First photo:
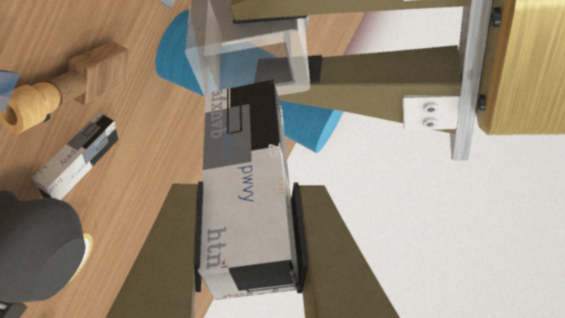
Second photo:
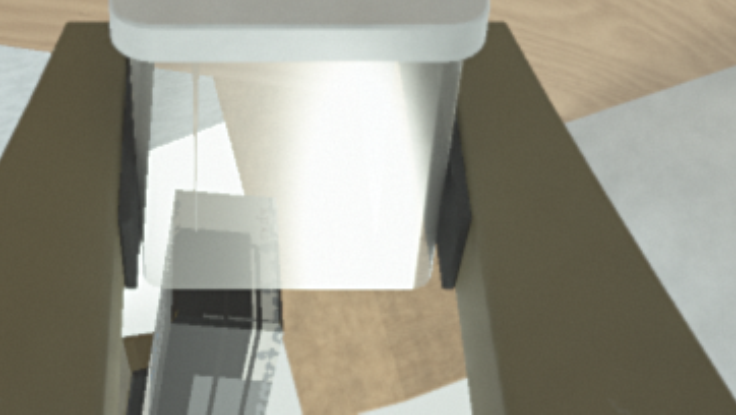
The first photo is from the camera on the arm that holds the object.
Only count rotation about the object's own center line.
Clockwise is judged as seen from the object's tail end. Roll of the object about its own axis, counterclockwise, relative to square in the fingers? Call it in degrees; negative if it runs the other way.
+15
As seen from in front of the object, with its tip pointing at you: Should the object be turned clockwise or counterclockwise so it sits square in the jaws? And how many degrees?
Counterclockwise, 15 degrees
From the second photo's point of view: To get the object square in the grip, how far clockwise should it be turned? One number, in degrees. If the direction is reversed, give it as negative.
-15
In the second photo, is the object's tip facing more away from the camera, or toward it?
Toward
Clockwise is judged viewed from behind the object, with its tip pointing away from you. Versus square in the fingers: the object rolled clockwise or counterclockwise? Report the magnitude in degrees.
Counterclockwise, 15 degrees
